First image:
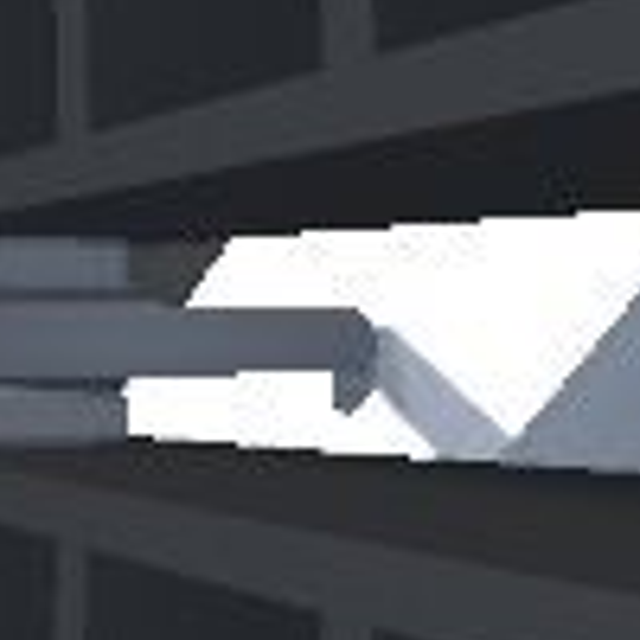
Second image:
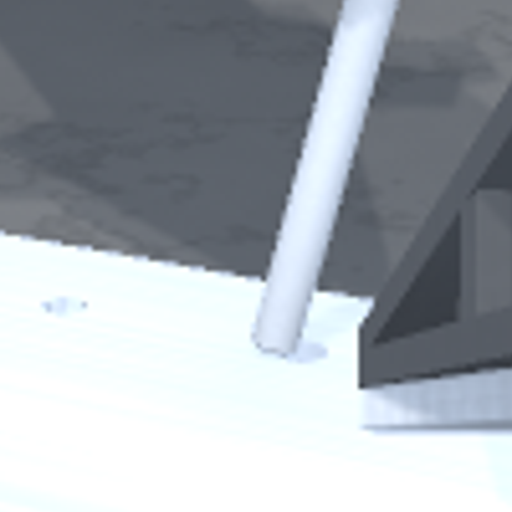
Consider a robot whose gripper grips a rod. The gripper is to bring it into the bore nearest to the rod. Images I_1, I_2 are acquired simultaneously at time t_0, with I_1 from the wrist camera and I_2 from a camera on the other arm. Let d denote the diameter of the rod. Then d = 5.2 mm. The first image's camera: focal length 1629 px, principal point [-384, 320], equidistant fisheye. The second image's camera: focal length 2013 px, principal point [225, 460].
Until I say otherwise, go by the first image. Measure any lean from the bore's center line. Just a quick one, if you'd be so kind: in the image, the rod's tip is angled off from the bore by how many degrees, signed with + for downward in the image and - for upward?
-14°
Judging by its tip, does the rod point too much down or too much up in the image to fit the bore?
up
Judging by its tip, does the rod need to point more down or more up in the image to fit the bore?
down
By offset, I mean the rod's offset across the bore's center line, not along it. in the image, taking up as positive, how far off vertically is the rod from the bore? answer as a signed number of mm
+3.2 mm
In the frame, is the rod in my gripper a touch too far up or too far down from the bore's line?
up
